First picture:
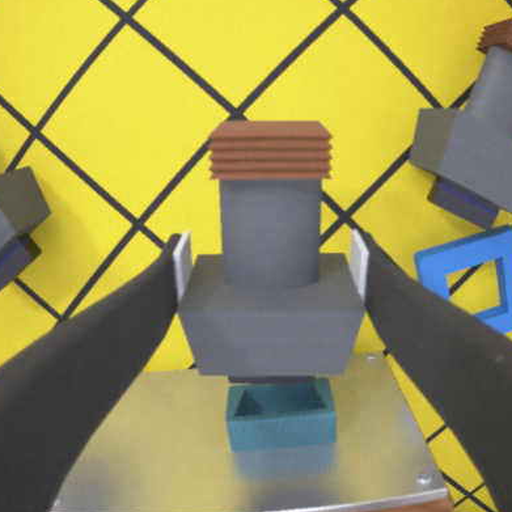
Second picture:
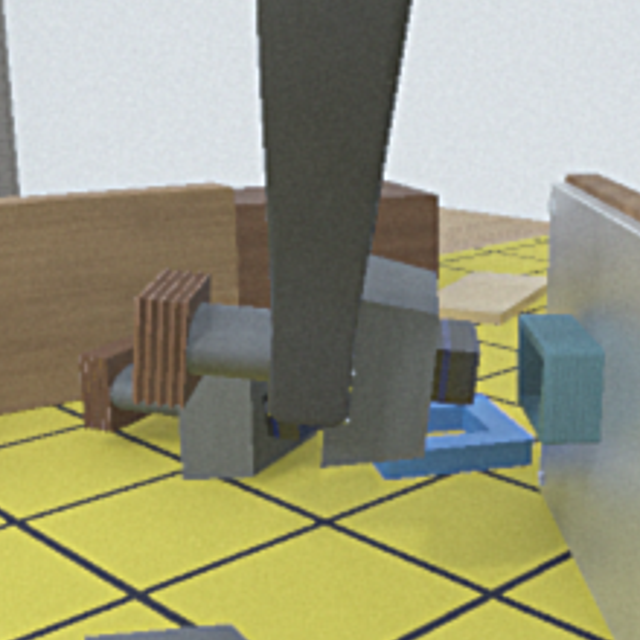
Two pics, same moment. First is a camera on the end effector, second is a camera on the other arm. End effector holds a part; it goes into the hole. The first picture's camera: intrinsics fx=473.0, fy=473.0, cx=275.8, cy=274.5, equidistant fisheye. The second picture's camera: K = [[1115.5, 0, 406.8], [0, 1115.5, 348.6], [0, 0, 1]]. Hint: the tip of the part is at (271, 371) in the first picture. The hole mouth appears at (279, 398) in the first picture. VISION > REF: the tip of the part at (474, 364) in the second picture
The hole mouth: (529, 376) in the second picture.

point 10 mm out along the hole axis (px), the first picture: (276, 371)
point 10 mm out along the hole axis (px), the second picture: (484, 377)
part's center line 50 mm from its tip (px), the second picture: (244, 342)
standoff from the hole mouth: 12.4 mm
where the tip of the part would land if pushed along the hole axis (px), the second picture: (531, 363)
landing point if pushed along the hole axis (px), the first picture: (275, 405)
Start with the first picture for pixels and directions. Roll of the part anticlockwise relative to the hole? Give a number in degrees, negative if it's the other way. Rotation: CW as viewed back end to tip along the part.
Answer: -2
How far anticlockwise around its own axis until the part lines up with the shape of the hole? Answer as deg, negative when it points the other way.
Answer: 2
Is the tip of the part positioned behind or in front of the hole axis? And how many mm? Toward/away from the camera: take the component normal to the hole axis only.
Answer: in front, 3.4 mm
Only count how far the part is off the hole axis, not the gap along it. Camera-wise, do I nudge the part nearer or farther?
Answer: farther
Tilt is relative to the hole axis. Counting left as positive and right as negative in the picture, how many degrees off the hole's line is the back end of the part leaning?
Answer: -5°
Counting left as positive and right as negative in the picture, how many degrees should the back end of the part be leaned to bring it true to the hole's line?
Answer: 5°
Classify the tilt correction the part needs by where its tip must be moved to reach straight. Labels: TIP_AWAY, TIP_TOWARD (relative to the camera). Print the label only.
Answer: TIP_TOWARD
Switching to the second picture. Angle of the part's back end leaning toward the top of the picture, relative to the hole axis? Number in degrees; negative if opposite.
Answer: 6
